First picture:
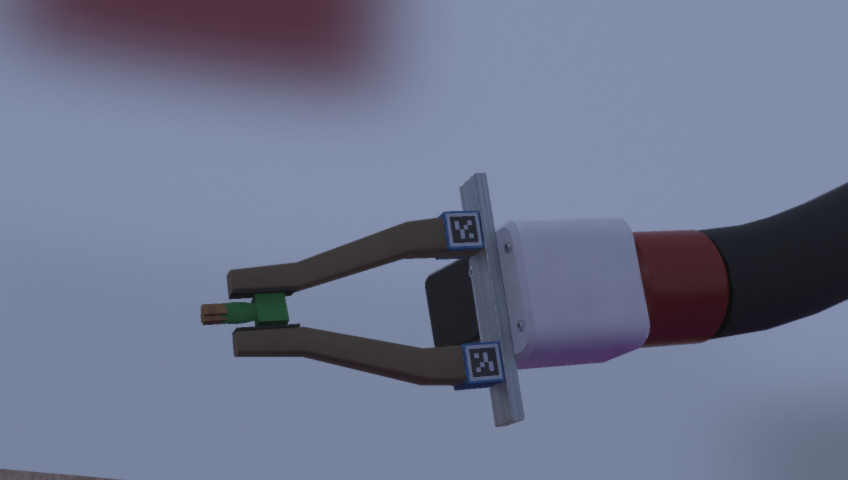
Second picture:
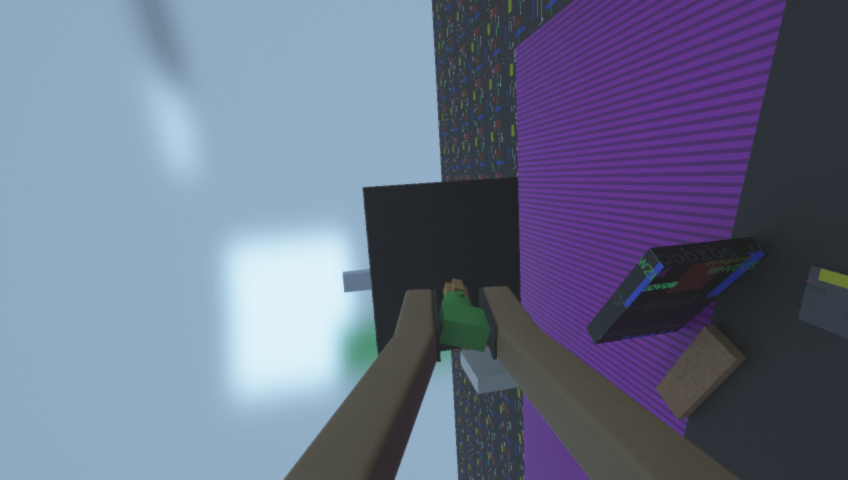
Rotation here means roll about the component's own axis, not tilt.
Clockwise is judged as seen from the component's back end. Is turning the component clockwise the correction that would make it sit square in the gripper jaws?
no

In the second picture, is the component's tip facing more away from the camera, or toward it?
away

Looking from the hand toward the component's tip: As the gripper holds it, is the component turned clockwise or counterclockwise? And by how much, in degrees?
clockwise, 15°

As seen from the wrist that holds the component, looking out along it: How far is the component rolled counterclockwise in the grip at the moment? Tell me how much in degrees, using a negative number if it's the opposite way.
-15
